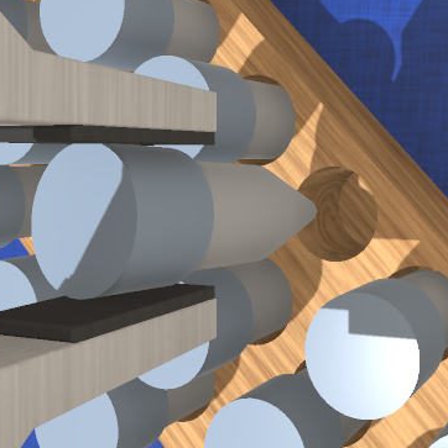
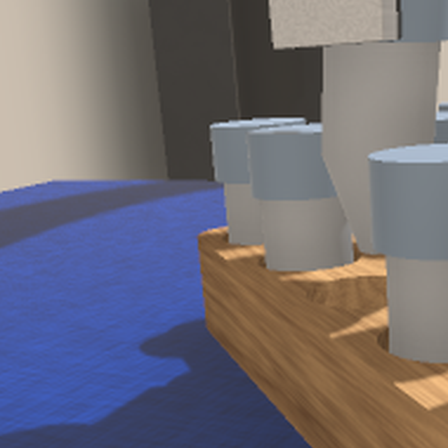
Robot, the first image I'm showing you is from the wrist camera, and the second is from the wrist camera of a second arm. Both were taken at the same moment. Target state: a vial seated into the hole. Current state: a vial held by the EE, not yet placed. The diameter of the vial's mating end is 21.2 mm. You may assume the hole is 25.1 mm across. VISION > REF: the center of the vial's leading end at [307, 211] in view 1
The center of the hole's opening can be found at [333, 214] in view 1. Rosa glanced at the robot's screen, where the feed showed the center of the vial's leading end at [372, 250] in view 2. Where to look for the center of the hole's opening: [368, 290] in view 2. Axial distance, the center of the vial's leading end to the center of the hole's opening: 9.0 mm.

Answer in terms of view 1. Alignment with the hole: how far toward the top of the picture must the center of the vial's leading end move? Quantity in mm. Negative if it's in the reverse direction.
-1.8
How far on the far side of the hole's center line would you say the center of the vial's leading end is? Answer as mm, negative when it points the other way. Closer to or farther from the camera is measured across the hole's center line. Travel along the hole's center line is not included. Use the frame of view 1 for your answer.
1.7
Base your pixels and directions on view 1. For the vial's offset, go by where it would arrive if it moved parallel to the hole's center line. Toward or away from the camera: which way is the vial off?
Away from the camera
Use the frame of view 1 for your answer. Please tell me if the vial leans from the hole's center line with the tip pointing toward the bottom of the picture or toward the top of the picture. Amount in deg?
down, 4.6 deg
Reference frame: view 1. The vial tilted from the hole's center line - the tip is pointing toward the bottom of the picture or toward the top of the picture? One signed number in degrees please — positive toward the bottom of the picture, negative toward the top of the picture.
4.6
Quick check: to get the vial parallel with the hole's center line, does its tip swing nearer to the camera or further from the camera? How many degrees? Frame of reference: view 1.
further, 5.8 deg
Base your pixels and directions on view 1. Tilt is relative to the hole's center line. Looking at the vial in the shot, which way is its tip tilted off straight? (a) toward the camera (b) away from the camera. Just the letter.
a
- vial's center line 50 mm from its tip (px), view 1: [112, 218]
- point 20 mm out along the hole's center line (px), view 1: [288, 222]
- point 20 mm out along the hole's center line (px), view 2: [363, 193]
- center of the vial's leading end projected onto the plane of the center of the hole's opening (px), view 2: [374, 293]
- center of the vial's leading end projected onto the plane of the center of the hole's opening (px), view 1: [327, 208]
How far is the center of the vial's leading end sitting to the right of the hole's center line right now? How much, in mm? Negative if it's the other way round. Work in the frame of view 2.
1.3
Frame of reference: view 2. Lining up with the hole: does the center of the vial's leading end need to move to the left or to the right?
left
